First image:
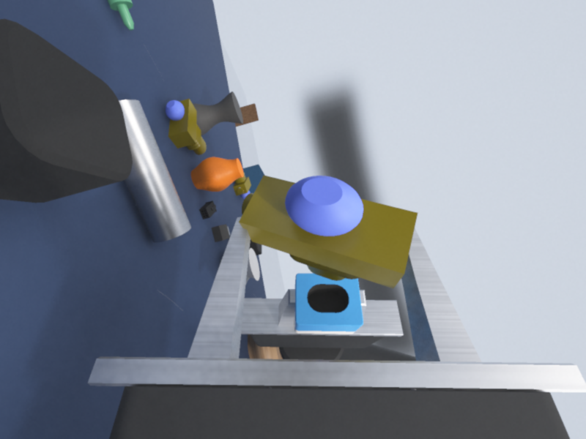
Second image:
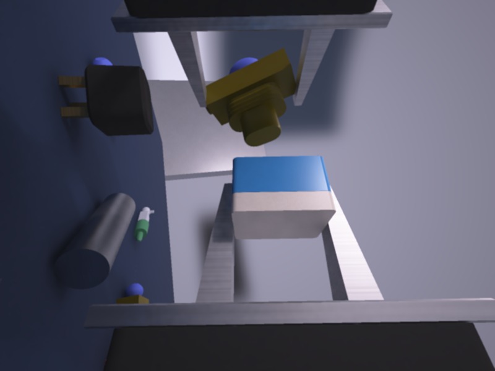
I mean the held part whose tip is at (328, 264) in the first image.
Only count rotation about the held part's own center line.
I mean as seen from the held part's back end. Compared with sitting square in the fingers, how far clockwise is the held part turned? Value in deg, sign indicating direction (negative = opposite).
21
